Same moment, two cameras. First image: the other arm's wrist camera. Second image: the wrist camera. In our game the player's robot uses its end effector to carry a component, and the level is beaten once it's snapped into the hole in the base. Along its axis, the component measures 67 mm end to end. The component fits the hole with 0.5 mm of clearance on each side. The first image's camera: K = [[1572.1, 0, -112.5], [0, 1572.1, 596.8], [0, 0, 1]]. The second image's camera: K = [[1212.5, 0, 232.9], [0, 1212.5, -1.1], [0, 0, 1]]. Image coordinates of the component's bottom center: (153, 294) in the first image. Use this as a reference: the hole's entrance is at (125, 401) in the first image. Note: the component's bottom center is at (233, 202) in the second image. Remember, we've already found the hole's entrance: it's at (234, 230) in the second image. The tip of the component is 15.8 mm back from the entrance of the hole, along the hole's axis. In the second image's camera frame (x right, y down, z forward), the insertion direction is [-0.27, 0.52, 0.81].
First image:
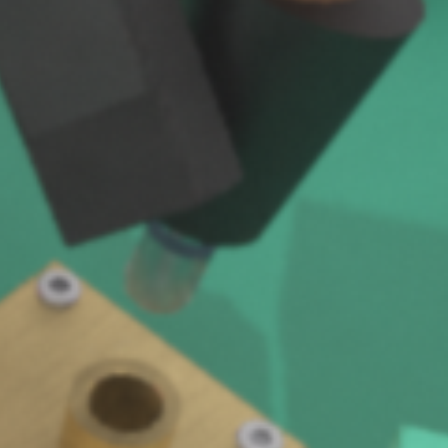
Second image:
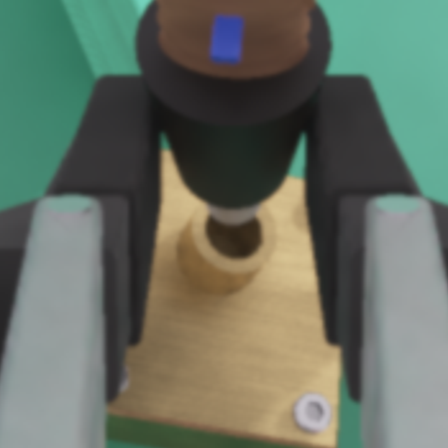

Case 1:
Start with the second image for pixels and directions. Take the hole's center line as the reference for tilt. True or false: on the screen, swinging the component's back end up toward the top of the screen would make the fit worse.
True
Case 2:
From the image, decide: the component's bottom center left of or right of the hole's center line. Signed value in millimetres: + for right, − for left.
-4.6
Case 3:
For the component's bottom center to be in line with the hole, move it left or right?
Right
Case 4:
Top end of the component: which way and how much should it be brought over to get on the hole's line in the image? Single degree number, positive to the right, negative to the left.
15°
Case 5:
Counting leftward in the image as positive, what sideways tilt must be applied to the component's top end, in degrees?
-15°
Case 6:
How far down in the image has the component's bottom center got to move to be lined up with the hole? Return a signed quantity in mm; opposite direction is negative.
-2.1
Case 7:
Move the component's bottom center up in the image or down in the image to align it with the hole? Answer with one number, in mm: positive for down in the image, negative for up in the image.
-2.1
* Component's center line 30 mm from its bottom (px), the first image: (253, 91)
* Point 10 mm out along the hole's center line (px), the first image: (137, 353)
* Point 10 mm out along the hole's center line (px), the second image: (251, 207)
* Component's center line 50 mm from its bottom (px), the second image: (233, 19)
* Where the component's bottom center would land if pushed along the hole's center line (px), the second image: (208, 238)
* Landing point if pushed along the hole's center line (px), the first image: (132, 373)
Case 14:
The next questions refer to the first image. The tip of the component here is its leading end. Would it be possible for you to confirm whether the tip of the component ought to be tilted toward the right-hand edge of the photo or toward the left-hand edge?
It ought to be tilted toward the right-hand edge.
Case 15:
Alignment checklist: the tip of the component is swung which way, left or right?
left
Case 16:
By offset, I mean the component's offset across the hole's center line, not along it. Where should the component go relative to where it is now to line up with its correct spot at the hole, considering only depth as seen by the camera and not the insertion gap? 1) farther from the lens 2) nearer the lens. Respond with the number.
2
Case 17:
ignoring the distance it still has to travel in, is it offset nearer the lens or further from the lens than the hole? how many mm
further from the lens, 5.1 mm
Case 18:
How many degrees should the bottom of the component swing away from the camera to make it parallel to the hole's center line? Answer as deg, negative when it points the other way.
13
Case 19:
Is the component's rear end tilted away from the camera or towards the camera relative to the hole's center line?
Away
